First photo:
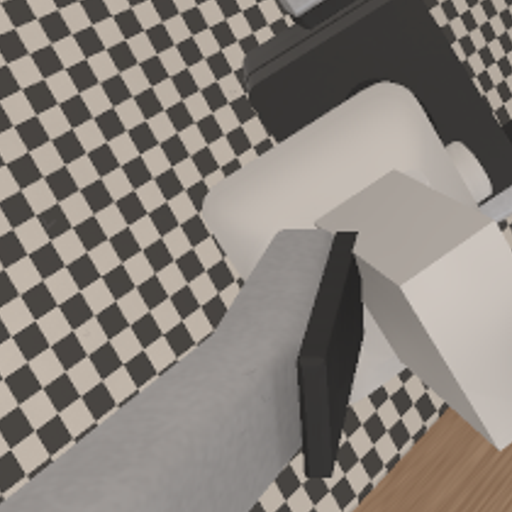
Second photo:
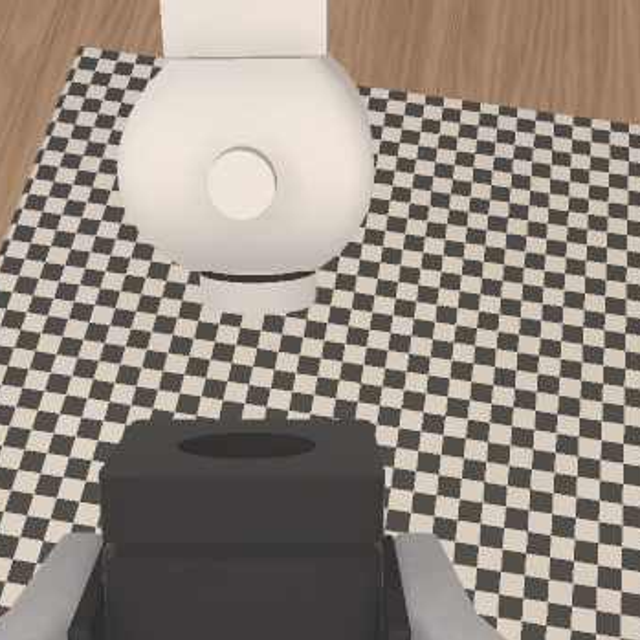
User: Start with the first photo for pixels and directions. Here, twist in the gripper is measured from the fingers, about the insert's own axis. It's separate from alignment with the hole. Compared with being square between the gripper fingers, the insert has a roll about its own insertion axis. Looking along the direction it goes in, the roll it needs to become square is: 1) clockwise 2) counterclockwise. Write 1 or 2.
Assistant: 1
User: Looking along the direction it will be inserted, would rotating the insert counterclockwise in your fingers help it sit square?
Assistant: No
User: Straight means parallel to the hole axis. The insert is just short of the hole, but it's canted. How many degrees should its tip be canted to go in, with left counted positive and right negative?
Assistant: -12°
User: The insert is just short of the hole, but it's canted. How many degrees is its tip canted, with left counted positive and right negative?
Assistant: +12°
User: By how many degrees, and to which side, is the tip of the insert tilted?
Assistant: 12° to the left
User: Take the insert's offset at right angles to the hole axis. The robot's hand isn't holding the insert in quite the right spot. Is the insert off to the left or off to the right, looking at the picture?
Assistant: It's off to the left.
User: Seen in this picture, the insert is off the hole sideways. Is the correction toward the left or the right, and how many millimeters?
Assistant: Toward the right, 11 mm
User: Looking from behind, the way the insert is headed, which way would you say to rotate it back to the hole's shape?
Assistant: Counterclockwise.
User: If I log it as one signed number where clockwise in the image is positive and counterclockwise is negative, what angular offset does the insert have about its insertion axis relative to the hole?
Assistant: 3°
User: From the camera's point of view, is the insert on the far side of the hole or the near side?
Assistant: The far side
